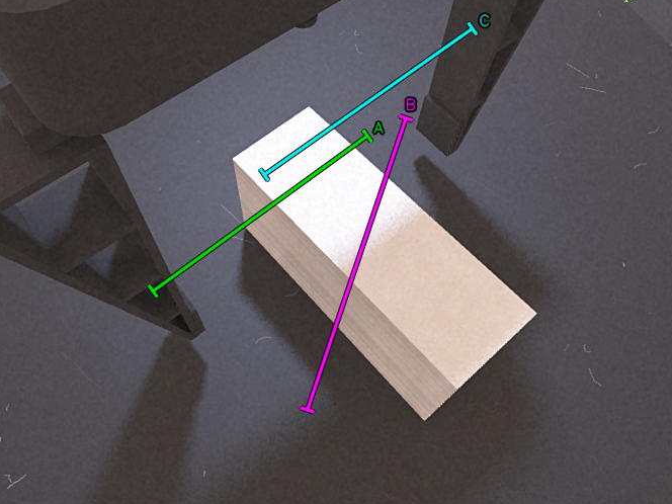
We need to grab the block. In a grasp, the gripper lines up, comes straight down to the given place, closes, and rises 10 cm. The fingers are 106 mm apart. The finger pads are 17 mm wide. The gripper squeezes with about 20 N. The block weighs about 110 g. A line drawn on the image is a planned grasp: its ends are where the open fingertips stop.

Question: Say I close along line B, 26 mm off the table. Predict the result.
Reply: It's held firmly, and lifts cleanly.
